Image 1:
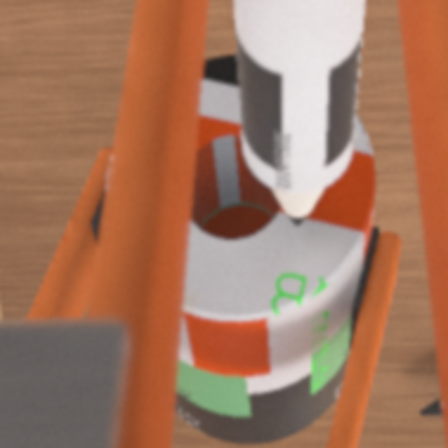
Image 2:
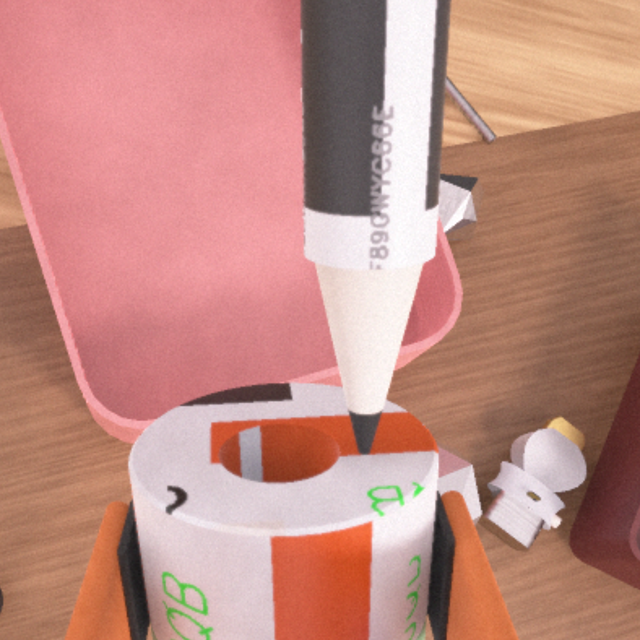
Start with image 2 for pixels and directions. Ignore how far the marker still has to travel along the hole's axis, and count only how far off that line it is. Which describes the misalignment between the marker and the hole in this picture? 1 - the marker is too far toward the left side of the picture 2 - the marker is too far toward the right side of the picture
2

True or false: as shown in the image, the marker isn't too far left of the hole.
True

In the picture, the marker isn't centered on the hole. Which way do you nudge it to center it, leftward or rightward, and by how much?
Leftward, 14 mm

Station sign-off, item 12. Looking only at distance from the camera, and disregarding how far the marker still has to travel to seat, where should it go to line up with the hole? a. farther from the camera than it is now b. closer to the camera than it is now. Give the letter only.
a

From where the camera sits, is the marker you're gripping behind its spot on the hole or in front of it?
In front

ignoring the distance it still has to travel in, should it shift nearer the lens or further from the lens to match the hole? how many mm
further from the lens, 2 mm
